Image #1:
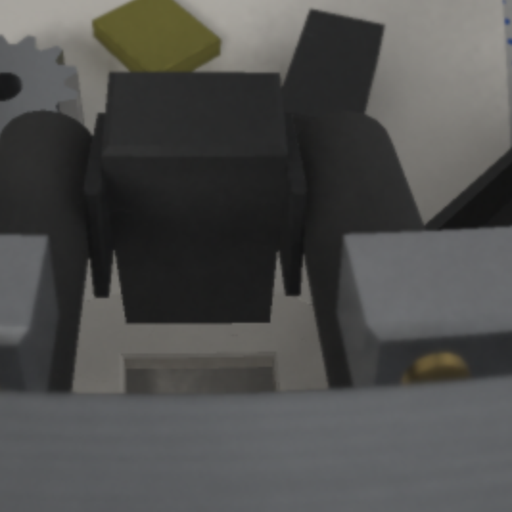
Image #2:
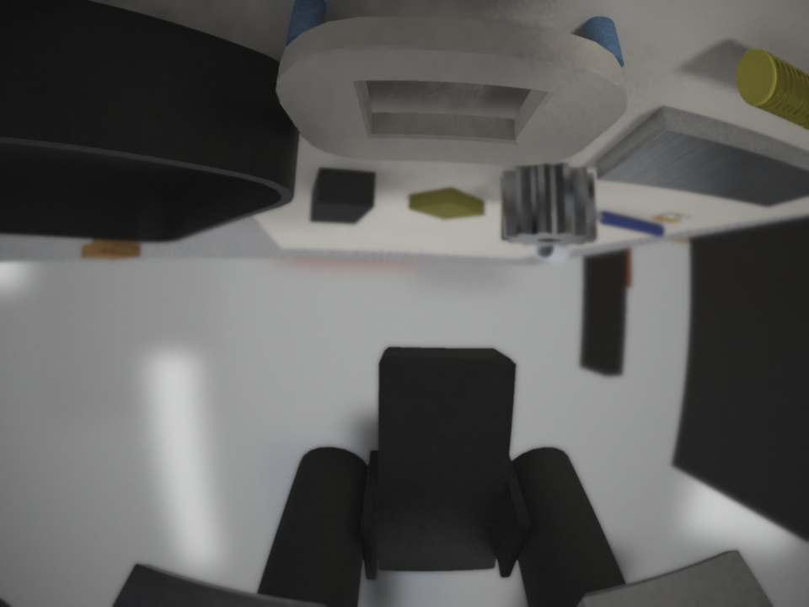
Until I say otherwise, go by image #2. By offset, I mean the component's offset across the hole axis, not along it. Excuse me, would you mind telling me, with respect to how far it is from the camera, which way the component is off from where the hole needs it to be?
Too far from the camera
